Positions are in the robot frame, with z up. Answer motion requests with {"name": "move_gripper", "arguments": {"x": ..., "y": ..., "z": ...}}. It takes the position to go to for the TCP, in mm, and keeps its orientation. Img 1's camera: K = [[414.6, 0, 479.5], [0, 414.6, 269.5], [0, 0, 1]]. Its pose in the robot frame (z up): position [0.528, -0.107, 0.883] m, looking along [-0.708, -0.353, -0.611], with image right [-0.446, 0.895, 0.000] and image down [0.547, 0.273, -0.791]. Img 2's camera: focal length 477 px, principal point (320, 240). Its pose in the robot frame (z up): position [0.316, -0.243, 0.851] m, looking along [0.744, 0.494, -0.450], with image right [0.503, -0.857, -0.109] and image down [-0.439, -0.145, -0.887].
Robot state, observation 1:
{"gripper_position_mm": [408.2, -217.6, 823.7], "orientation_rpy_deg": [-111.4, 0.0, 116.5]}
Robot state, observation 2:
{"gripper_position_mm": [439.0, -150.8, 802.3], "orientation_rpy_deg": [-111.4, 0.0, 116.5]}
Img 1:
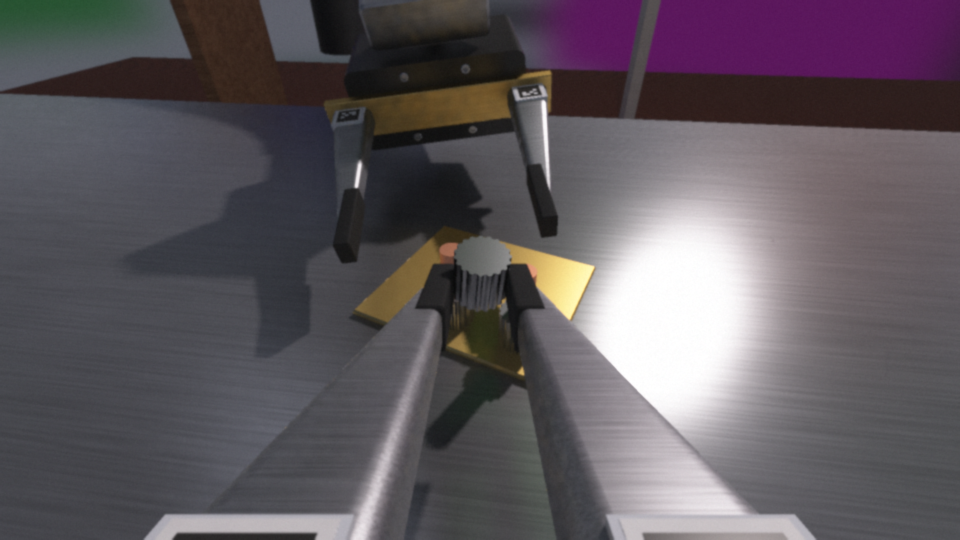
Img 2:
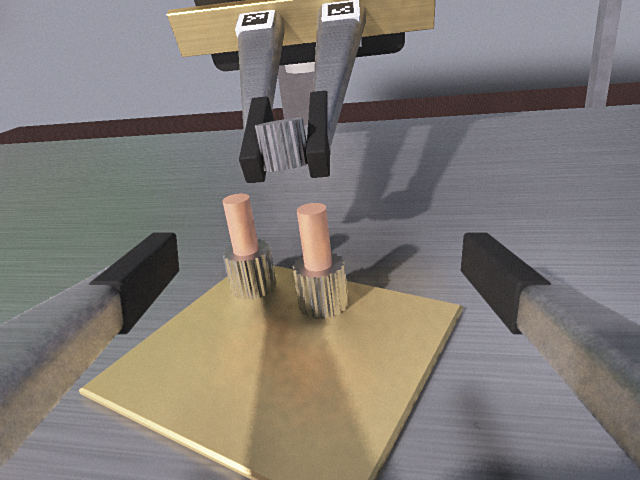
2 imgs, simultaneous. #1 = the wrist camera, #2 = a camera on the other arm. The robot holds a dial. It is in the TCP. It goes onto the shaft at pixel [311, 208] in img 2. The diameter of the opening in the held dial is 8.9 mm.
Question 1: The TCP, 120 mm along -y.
{"name": "move_gripper", "arguments": {"x": 439.0, "y": -270.8, "z": 802.3}}
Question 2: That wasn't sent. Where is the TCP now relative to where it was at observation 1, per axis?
[30.8, 66.8, -21.4]
